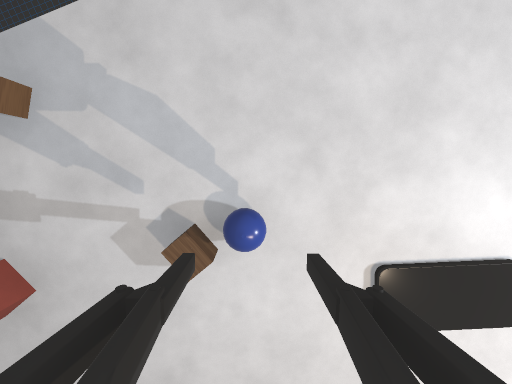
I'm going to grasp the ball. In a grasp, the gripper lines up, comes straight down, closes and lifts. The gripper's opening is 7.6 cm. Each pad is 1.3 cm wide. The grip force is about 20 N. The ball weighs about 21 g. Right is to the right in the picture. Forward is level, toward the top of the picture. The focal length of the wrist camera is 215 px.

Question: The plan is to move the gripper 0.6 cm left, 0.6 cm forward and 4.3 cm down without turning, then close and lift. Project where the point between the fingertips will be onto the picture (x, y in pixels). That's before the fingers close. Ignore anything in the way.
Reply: [244, 234]

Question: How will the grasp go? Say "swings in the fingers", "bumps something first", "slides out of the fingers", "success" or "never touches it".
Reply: slides out of the fingers

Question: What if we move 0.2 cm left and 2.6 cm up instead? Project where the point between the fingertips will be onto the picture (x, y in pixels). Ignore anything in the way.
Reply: [246, 282]

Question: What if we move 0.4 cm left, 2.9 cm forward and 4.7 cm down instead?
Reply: [246, 207]
